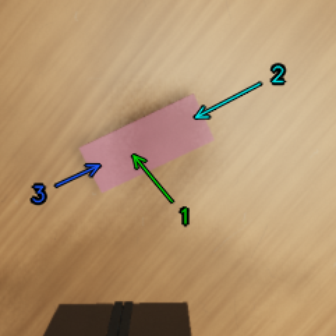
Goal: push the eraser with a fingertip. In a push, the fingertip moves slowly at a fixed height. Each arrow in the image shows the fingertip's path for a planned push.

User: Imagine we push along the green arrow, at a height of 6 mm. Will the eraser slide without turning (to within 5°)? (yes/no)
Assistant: no
